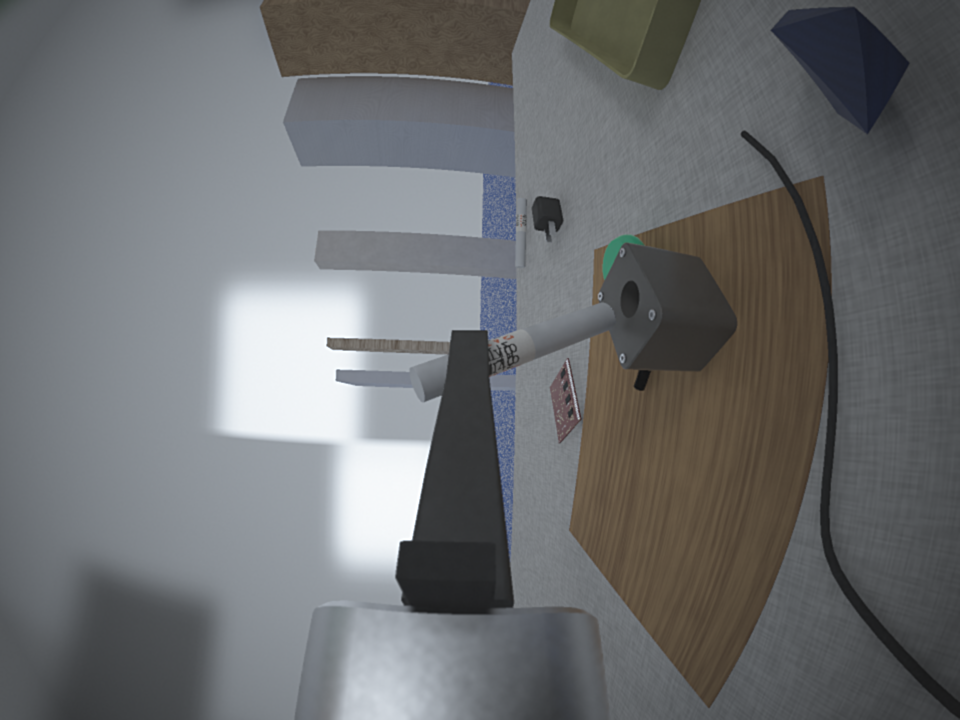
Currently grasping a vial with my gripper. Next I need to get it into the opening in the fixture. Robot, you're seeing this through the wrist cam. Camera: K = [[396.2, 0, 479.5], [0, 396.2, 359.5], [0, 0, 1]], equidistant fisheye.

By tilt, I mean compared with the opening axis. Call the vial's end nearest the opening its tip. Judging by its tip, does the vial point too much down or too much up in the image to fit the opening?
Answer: up
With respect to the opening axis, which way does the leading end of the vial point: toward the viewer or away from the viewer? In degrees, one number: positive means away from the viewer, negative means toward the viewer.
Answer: 19.0
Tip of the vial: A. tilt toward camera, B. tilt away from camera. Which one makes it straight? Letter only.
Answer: A
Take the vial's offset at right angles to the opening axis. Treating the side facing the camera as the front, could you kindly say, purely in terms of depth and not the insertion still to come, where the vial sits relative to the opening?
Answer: Behind it
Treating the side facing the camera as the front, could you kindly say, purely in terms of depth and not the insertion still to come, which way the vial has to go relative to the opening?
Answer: Toward the front
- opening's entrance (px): (629, 299)
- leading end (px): (606, 316)
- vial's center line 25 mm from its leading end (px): (568, 329)
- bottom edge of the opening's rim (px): (628, 317)
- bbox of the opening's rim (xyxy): [620, 280, 639, 317]
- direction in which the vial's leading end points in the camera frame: [0.86, -0.31, 0.41]
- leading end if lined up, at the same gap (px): (618, 297)
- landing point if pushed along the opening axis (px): (616, 316)
